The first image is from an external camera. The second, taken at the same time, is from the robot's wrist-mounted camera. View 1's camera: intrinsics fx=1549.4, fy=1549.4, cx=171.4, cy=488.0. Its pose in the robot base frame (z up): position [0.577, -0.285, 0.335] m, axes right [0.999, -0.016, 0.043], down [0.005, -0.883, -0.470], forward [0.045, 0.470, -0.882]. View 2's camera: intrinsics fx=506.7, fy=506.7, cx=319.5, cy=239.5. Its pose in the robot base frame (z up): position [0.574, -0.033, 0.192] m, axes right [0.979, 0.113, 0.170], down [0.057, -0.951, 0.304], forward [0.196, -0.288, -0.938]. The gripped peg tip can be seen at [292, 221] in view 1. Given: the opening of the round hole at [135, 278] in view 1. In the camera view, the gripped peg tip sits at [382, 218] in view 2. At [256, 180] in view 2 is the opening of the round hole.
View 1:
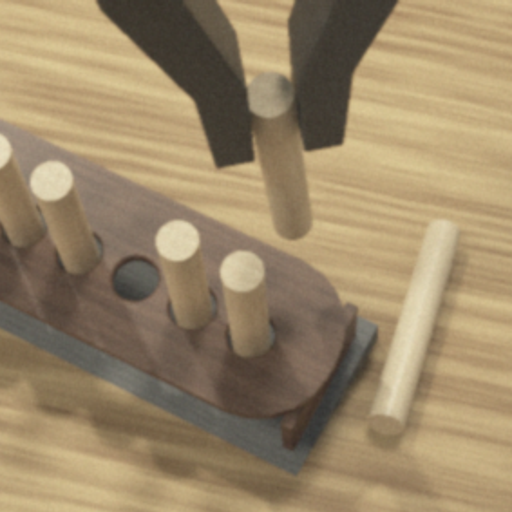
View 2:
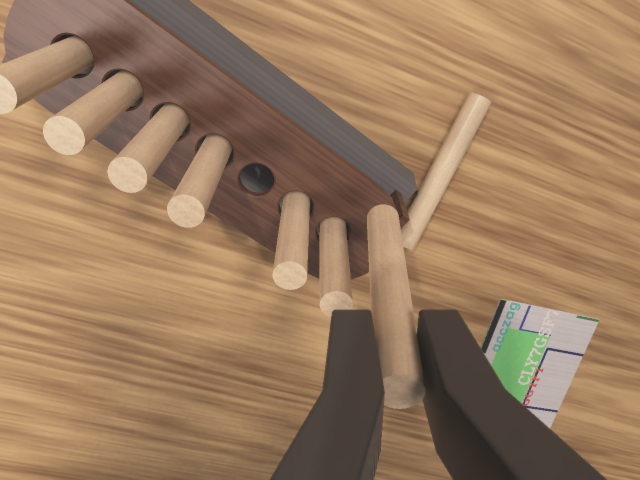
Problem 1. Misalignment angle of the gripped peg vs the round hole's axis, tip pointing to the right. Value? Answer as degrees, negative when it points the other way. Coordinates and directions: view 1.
3

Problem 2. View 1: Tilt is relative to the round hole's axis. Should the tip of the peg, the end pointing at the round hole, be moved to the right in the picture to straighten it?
No

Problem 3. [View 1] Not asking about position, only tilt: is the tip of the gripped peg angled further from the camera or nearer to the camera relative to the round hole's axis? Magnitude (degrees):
Further, 1°

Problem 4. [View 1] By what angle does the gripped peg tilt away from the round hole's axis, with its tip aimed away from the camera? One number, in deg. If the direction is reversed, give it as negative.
1

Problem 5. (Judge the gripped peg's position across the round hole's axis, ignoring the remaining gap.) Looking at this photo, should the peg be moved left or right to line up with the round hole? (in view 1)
It should be moved left.
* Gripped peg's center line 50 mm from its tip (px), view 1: [275, 126]
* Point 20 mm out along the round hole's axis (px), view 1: [125, 246]
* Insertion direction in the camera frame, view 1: [0.09, 0.24, 0.97]
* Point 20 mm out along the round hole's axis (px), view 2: [249, 209]
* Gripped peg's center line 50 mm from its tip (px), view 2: [394, 339]
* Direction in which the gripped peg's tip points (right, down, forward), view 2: [0.06, -0.53, 0.84]
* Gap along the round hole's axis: 21.5 mm
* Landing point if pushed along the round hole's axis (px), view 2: [375, 186]
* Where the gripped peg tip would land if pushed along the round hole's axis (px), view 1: [294, 258]
